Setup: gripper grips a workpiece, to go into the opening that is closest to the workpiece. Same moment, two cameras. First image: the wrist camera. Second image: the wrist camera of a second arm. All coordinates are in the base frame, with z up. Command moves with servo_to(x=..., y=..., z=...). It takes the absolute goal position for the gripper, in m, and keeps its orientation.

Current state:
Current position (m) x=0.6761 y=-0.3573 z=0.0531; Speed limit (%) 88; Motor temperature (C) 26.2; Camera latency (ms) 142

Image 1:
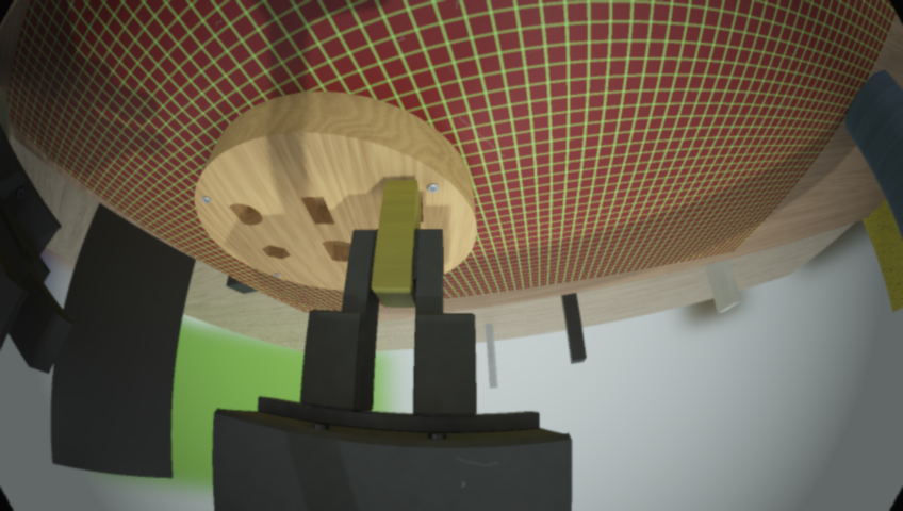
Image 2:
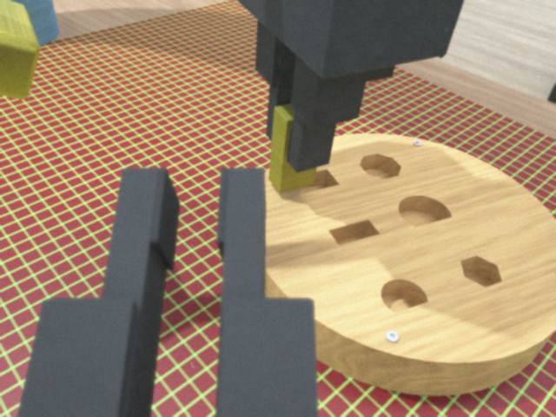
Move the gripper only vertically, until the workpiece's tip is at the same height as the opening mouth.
servo_to(x=0.6761, y=-0.3573, z=0.0499)
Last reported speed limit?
88%
